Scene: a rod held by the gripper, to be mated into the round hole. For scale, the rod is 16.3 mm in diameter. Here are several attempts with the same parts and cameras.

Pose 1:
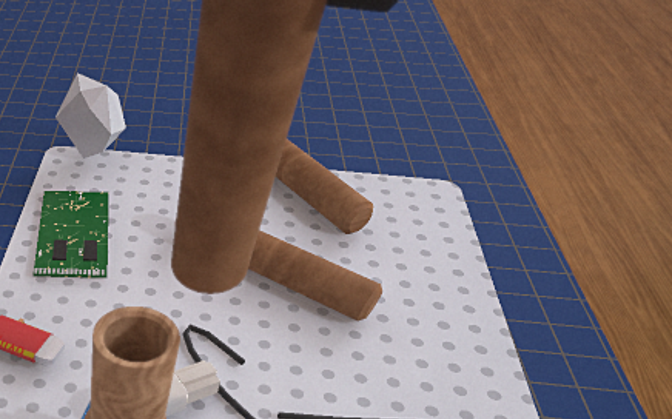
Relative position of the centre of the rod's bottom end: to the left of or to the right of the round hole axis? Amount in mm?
right, 13.9 mm

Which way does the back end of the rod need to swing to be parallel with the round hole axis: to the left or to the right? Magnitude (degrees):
right, 1.5°

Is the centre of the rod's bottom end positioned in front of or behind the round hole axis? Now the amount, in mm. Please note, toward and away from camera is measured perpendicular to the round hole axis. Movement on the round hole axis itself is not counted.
in front, 1.7 mm

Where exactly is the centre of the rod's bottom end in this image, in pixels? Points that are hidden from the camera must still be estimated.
(207, 269)

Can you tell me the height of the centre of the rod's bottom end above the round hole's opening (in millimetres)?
23.5 mm

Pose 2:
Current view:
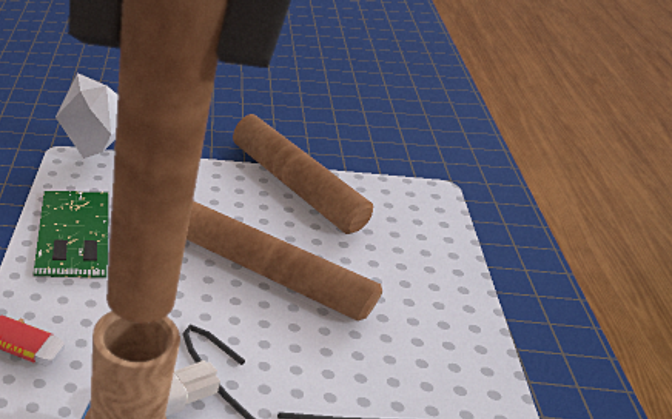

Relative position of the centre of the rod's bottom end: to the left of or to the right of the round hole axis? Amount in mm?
0.0 mm

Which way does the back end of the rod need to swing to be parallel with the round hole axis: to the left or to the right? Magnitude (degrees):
0.0°

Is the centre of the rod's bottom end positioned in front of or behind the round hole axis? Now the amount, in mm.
0.0 mm

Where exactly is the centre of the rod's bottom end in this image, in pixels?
(139, 305)

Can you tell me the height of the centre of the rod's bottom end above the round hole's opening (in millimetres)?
9.8 mm

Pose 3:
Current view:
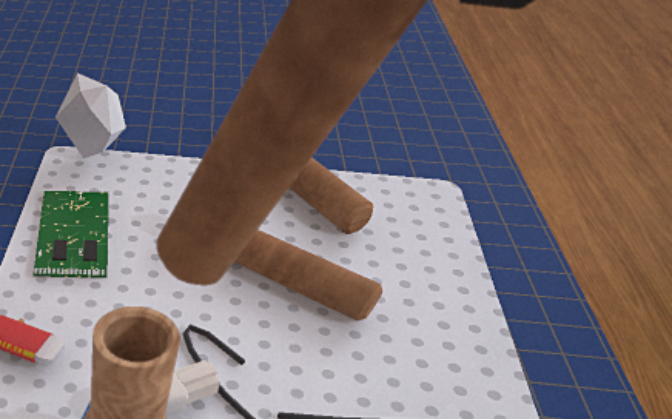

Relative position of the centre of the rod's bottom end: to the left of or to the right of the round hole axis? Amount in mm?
right, 9.1 mm

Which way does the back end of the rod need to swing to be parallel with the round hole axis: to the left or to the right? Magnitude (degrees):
left, 18.8°

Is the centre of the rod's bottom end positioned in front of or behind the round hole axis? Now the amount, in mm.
in front, 1.9 mm

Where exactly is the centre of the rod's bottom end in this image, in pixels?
(186, 262)

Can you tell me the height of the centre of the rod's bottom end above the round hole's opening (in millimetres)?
24.7 mm
